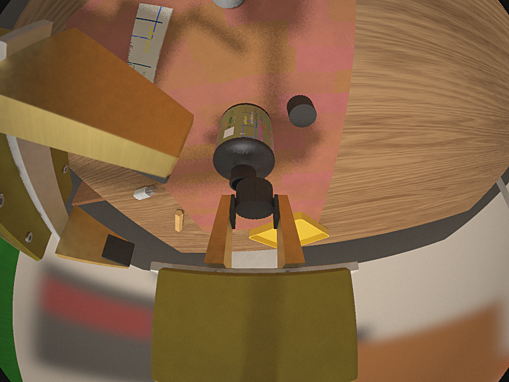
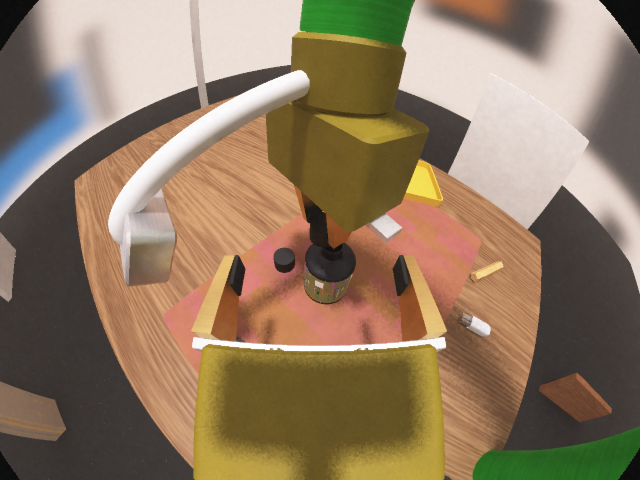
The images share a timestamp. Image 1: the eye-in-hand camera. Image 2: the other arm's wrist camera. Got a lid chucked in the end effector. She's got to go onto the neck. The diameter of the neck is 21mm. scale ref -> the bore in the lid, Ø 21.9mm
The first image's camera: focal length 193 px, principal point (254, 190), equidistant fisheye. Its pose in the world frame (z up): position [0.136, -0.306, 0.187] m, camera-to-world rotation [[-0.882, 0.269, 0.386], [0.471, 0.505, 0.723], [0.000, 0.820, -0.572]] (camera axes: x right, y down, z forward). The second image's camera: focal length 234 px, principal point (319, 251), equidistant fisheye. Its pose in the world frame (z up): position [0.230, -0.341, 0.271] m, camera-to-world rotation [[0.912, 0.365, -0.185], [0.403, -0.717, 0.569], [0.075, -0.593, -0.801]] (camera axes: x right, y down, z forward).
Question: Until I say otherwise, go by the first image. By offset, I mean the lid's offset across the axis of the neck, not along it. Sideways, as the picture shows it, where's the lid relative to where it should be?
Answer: Too far right
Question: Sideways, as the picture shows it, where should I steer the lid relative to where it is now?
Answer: Further left
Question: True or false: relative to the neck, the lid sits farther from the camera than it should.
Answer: False
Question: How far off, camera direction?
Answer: 6.4 mm too close to the camera.
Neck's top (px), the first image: (242, 185)
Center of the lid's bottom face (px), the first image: (254, 188)
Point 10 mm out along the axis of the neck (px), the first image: (242, 196)
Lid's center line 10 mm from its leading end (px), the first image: (254, 200)
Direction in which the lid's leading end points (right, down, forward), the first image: [0.00, -0.82, 0.57]
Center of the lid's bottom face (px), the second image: (323, 236)
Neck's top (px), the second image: (333, 244)
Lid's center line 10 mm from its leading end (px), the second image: (324, 229)
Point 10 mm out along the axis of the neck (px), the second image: (335, 237)
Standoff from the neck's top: 7.1 mm
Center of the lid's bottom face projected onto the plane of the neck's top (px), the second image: (322, 241)
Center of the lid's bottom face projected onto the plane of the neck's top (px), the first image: (254, 180)
